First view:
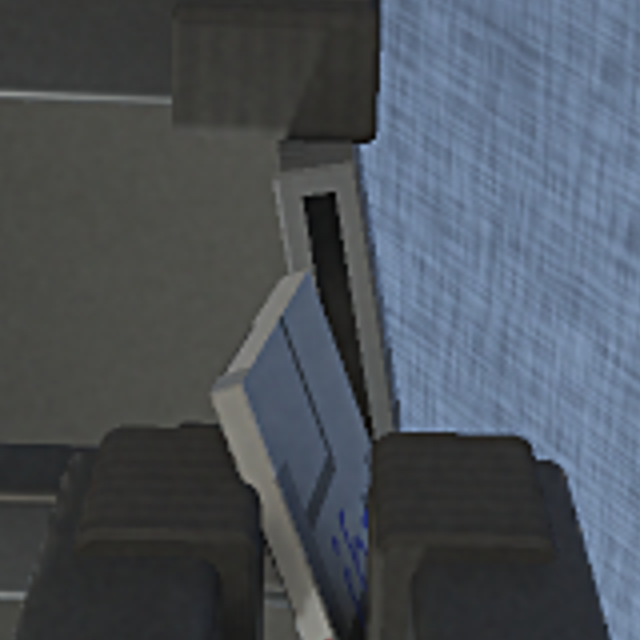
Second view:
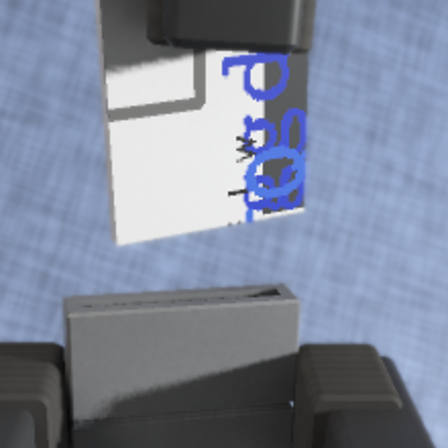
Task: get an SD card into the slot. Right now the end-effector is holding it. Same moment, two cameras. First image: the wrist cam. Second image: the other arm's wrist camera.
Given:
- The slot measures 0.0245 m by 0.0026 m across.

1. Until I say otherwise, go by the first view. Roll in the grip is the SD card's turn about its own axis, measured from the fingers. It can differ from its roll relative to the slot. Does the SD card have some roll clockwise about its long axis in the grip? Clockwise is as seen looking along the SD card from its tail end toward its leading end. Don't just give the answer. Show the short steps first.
Across its leading end, its midline runs from (335, 423) to (361, 416)
Square in the fingers, that would run from (334, 419) to (362, 420)
So it's rolled about 21° anticlockwise
=> No
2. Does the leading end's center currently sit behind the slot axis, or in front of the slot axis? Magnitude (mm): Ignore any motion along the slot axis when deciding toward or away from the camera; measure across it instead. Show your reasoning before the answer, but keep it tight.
The first view: leading end at (348, 419), slot at (342, 343)
The second view: leading end at (210, 226), slot at (181, 297)
Let g be the gap along the axis, d the offset away from the first view's camera, and s the offset to the right in the first view
s ≈ 0.3 mm
In the first view it looks 5.8 mm out along the axis: 0.29 g + 0.96 d = 5.8
In the second view it looks 8.5 mm out along the axis: 0.94 g + 0.02 d + 0.34 s = 8.5
Solving: g = 8.9 mm, d = 3.4 mm
=> Behind, 3.4 mm
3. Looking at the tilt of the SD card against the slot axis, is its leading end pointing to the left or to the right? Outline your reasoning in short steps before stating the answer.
Leading end at (348, 419)
30 mm back along its center line: (296, 557)
If it were straight, that would be at (352, 576)
The difference has a component of 55.5 px to the left
At about 16.12 px/mm, that's 55.5 / 16.12 = 3.4 mm
Its tail end leans asin(3.4 / 30) = 7° that way, so its leading end points to the right
=> Right
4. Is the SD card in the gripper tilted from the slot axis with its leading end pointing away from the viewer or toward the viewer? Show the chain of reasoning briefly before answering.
Leading end at (348, 419)
30 mm back along its center line: (296, 557)
If it were straight, that would be at (352, 576)
The difference has a component of 19.2 px toward the viewer
At about 14.83 px/mm, that's 19.2 / 14.83 = 1.3 mm
Its tail end leans asin(1.3 / 30) = 2° that way, so its leading end points away from the viewer
=> Away
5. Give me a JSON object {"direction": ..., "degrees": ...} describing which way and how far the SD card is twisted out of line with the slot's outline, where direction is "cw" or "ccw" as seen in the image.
{"direction": "ccw", "degrees": 11}
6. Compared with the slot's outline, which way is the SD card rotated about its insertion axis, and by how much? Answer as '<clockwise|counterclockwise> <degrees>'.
counterclockwise 11
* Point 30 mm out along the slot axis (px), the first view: (345, 476)
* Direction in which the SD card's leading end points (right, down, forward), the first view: [0.09, -0.31, 0.95]
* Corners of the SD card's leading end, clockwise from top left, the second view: (111, 240), (295, 206), (303, 212), (117, 247)
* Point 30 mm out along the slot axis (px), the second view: (183, 41)
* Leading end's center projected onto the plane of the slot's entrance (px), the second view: (208, 296)
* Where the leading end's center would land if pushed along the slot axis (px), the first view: (347, 384)
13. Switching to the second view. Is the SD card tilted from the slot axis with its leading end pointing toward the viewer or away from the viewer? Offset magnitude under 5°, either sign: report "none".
Away
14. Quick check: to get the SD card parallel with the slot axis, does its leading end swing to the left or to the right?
Left
